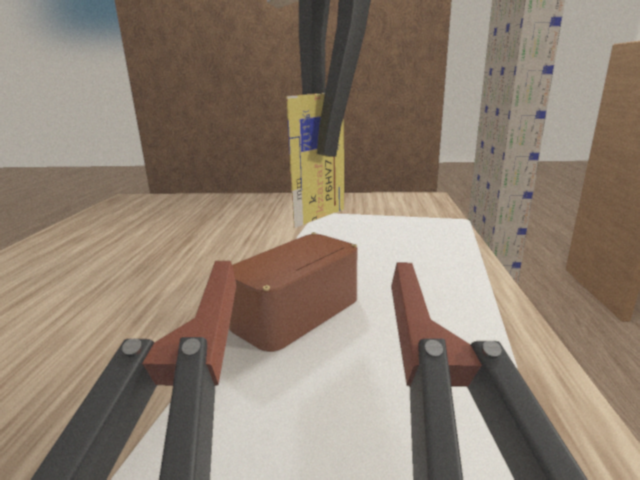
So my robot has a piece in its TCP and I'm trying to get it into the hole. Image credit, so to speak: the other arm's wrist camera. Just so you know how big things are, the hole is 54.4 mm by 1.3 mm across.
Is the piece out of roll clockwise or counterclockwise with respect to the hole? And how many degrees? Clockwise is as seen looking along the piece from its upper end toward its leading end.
0°

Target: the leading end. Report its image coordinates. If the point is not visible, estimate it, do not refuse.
(320, 218)

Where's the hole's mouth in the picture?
(321, 258)

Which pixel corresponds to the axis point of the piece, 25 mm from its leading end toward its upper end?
(319, 184)

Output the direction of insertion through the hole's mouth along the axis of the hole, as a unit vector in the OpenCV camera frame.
[0.03, 0.93, 0.37]

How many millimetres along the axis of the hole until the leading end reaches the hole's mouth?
32 mm

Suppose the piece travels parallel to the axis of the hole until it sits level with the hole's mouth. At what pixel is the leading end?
(321, 258)

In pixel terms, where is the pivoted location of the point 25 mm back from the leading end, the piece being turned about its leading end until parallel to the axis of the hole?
(319, 184)

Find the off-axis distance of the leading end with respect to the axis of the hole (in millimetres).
0
